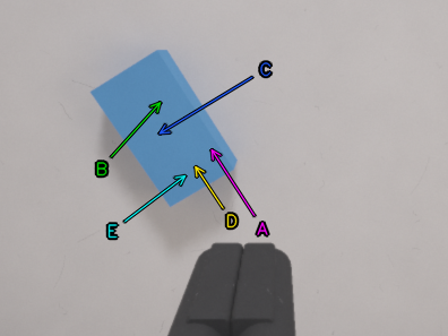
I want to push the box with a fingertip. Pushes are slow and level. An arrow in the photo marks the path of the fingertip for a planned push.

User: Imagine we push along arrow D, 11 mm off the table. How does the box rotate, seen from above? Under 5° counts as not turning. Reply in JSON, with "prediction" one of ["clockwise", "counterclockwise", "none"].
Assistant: {"prediction": "none"}
